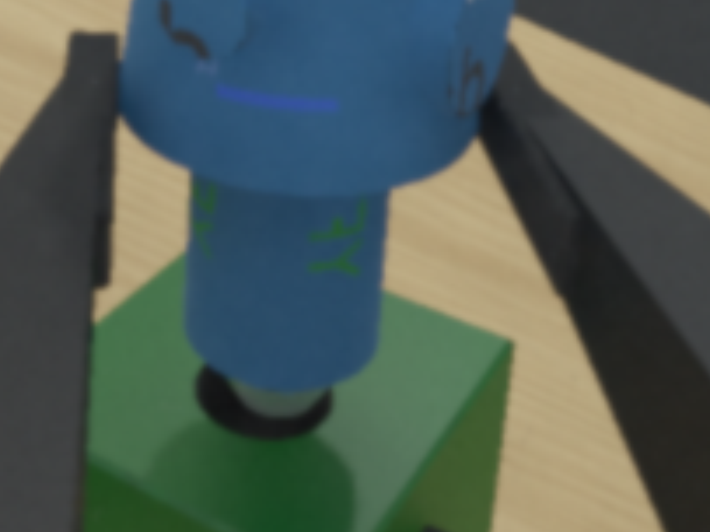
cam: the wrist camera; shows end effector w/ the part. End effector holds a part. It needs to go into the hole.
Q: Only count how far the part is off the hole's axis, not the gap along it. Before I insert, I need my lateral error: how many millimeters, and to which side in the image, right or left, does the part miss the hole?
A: 1.5 mm, right
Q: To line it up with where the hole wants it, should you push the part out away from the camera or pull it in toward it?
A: Push out
